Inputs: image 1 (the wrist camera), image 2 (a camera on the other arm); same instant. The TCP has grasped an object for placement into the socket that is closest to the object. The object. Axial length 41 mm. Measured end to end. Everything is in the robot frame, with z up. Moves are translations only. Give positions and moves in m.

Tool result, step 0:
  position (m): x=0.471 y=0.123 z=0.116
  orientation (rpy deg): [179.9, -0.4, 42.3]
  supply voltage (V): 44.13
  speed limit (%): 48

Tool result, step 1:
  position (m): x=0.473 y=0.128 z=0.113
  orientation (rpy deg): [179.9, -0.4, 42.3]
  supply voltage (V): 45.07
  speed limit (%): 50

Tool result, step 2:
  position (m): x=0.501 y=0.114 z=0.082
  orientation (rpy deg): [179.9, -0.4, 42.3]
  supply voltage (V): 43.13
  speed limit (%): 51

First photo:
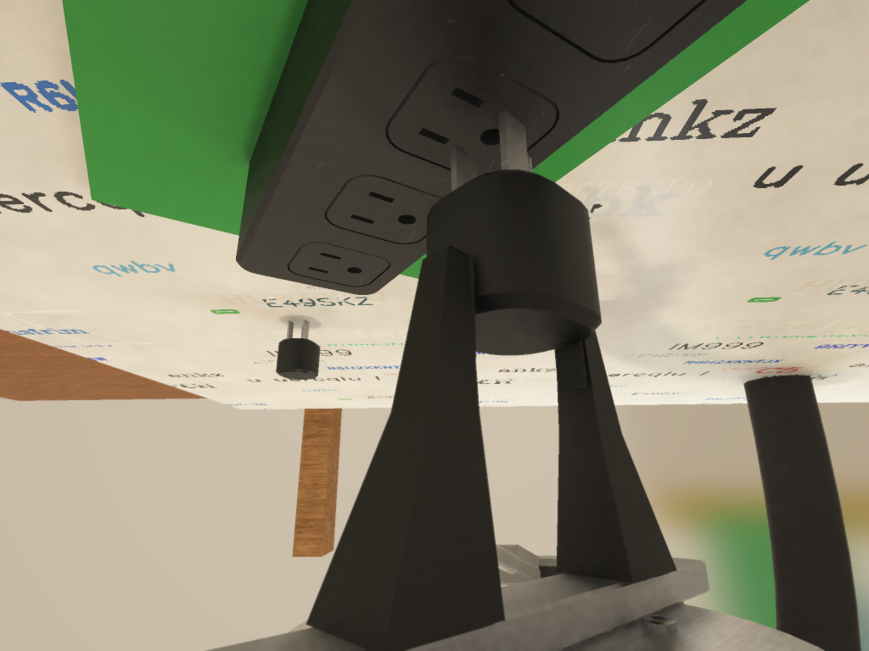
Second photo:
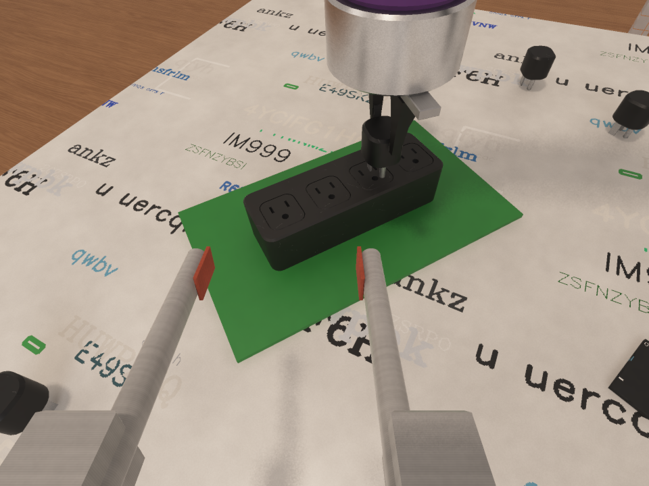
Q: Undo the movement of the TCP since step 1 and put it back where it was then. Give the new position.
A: x=0.473 y=0.128 z=0.113
